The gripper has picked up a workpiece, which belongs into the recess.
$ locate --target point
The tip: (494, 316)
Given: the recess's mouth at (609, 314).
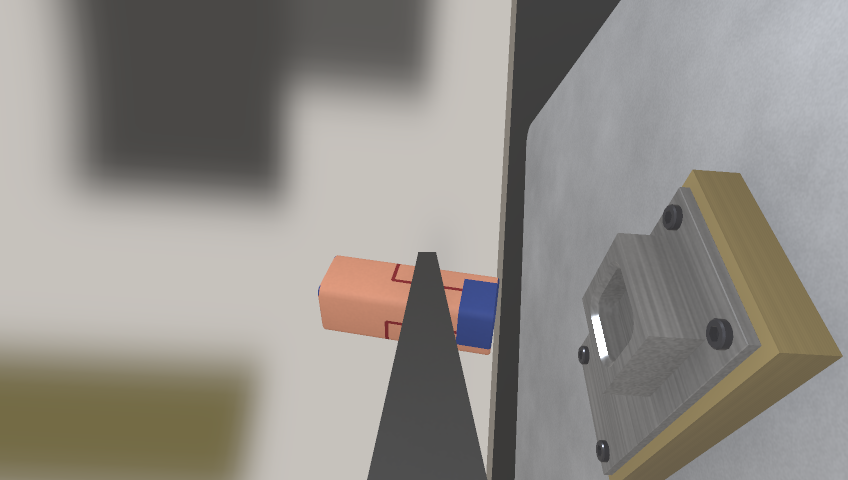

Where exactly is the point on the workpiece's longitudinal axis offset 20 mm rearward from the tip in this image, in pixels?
(420, 305)

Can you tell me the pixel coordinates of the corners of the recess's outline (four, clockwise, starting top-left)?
(615, 260), (633, 327), (604, 367), (590, 303)

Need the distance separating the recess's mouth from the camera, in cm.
14.4 cm

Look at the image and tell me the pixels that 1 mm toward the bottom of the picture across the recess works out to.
3.9

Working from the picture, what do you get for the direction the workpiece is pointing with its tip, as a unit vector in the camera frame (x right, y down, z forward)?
[0.98, 0.13, -0.13]

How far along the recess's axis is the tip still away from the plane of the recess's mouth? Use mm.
30 mm

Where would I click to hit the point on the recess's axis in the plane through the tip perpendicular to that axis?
(497, 307)

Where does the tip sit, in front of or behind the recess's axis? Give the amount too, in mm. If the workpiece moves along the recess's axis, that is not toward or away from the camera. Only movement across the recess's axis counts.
3 mm behind

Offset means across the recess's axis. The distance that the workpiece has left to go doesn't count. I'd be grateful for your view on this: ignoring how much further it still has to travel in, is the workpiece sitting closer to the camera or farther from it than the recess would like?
farther

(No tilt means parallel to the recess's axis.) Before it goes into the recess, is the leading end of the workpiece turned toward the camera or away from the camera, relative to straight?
toward

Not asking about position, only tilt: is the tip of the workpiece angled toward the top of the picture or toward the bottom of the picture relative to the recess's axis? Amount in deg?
5° down

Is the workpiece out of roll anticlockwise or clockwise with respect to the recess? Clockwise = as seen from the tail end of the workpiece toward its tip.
anticlockwise
